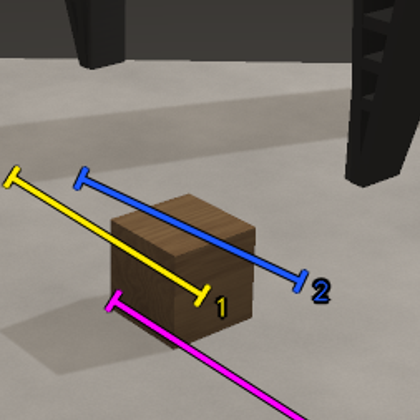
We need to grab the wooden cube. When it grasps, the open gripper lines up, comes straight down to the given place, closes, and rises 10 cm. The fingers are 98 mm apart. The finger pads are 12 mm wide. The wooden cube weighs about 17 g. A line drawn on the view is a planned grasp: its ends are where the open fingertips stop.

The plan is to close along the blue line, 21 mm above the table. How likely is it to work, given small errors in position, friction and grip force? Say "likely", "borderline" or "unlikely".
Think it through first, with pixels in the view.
Open fingertips: (81, 178) and (300, 281)
Way in: clear.
The fingers overlap it by 10 mm from their tips.
Width at the pads: 30 mm
Once gripped, the pads press on it about 5° from head-on.
Weight: about 17 g
Center of mass: (181, 269), 13 mm horizontally from the middle of where it's gripped
The pads can hold that.
Answer: likely
